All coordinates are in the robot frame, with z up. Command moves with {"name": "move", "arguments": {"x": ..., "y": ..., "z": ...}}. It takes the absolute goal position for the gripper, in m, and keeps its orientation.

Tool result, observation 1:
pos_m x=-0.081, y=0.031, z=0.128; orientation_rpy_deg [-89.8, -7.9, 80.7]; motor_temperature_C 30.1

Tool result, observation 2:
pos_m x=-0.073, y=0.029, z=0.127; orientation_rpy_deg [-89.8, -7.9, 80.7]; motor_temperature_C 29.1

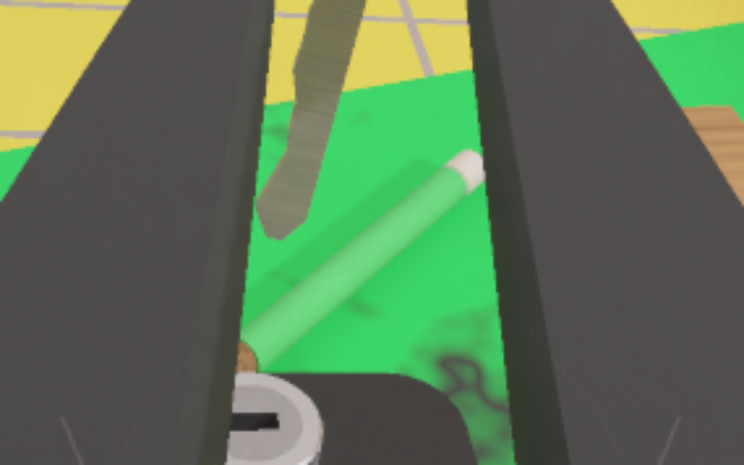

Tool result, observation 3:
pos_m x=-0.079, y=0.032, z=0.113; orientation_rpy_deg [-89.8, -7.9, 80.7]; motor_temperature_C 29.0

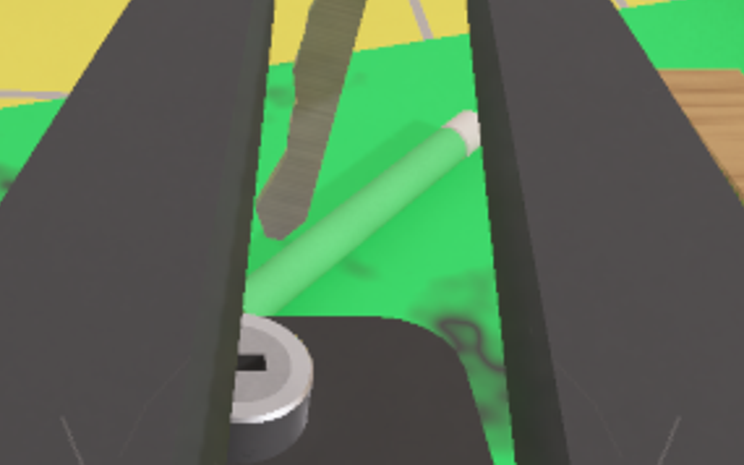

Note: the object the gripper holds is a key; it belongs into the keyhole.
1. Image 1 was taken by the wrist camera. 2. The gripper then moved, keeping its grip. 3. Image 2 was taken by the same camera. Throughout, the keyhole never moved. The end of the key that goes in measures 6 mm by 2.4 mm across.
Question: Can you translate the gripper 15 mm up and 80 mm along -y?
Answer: {"name": "move", "arguments": {"x": -0.079, "y": -0.048, "z": 0.128}}

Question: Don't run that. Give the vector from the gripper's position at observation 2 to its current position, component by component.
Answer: x=-0.006, y=0.003, z=-0.014

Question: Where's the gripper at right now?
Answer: x=-0.079, y=0.032, z=0.113

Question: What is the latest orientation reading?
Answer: [-89.8, -7.9, 80.7]
